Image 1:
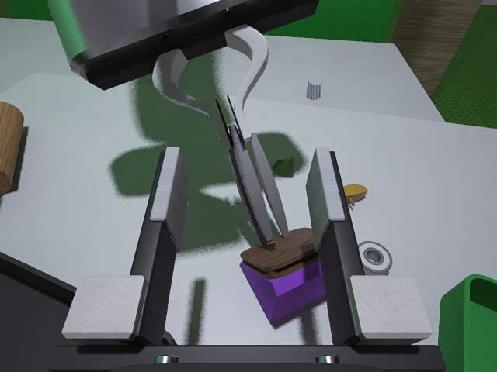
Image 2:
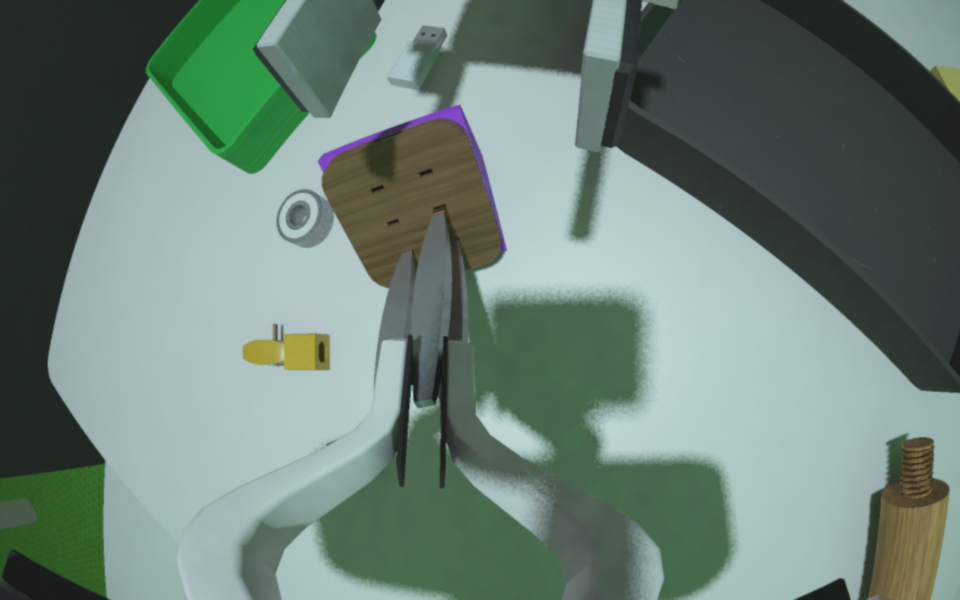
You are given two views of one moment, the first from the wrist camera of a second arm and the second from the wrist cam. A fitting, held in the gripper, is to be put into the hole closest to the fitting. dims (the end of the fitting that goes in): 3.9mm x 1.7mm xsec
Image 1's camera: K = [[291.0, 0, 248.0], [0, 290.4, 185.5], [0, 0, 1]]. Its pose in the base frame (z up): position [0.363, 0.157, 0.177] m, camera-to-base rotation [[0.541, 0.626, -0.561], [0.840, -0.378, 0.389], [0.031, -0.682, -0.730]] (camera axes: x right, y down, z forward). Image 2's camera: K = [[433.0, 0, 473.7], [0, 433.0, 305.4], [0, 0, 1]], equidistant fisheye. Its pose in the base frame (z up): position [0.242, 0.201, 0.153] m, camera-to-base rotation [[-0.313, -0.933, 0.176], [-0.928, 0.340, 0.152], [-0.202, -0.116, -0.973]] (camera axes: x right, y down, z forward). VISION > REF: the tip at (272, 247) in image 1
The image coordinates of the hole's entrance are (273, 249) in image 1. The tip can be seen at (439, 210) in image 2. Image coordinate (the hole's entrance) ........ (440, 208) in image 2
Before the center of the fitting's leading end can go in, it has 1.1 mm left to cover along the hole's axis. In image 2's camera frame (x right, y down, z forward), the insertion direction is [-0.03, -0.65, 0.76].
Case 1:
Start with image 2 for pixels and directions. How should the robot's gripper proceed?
It's lined up and straight, so guide it straight in.

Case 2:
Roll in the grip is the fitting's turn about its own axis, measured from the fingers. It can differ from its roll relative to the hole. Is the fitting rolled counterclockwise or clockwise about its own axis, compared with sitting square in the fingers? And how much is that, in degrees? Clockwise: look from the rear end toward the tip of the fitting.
Counterclockwise, 22 degrees
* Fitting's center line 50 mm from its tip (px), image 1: (245, 166)
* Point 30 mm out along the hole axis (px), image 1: (256, 201)
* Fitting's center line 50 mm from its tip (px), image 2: (431, 313)
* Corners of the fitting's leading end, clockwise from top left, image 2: (433, 209), (444, 206), (446, 210), (435, 214)
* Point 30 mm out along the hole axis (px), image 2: (435, 261)
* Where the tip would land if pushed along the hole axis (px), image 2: (440, 208)
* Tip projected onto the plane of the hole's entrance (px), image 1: (273, 249)

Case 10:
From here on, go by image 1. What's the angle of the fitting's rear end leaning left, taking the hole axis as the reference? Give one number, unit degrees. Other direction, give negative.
0
